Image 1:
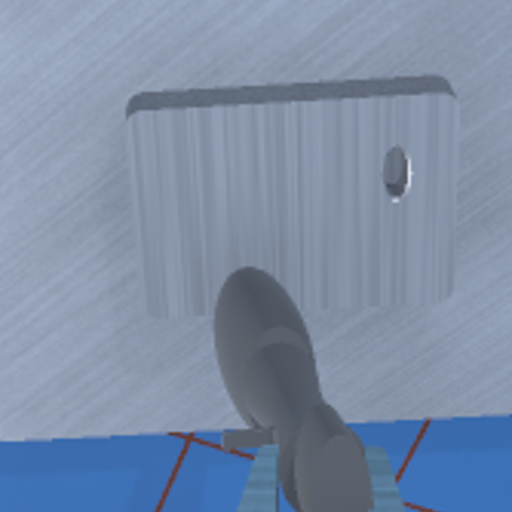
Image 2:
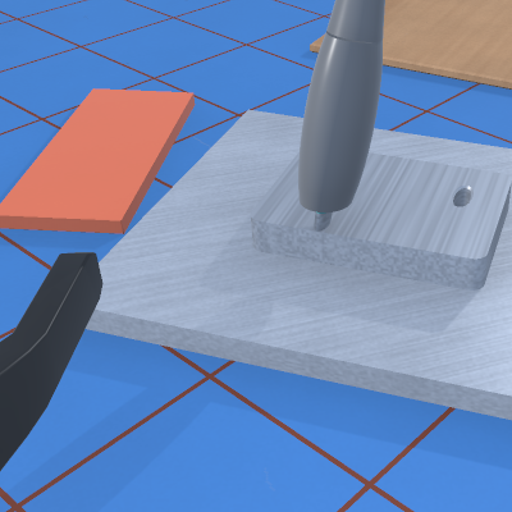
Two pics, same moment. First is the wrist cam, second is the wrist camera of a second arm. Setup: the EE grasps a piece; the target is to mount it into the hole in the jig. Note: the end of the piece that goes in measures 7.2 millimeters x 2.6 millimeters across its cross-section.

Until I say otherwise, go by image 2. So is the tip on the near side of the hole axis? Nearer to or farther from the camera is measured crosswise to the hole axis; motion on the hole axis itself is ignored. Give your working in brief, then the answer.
Image 2: tip at x=321, y=225, hole at x=462, y=195
Image 1: tip at x=241, y=311, hole at x=396, y=174
Let g be the gap along the axis, d the offset away from image 2's camera, and s the offset to the right in image 2
s ≈ -27.9 mm
In image 2 it looks -7.7 mm out along the axis: 0.86 g + 0.51 d + 0.05 s = -7.7
In image 1 it looks 12.3 mm out along the axis: 0.42 g - 0.91 d + 0.03 s = 12.3
Solving: g = 1.0 mm, d = -14.0 mm
Answer: Yes
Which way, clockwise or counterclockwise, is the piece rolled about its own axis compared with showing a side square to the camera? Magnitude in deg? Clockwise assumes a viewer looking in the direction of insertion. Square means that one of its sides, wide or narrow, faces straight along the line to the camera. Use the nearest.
Clockwise, 16 degrees
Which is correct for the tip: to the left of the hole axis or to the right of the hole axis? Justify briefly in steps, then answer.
Tip at x=321, y=225, hole at x=462, y=195
Gap along the axis ≈ 1.0 mm
Pushed straight in, it lands at x=321, y=229
Its miss has a component of 139.3 px left
Scale that way ≈ 4.99 px/mm
Offset = 139.3 / 4.99 = 27.9 mm
Answer: Left
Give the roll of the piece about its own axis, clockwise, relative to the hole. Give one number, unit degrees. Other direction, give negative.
1
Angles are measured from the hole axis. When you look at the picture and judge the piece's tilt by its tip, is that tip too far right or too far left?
The tip is too far left.
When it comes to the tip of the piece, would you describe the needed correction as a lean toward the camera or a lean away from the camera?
Away
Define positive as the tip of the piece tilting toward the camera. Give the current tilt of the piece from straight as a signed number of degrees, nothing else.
11
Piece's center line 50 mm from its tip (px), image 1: x=298, y=420
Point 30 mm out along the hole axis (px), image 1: x=427, y=269
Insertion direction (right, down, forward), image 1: [-0.01, -0.49, 0.87]
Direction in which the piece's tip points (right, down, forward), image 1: [-0.10, -0.26, 0.96]
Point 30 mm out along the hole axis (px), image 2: x=473, y=58
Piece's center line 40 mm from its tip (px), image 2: x=358, y=17
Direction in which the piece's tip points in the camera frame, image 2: [-0.19, 0.90, 0.38]
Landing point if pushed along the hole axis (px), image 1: x=241, y=308
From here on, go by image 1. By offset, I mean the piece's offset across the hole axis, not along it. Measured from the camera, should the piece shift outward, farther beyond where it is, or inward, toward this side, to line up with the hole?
Inward
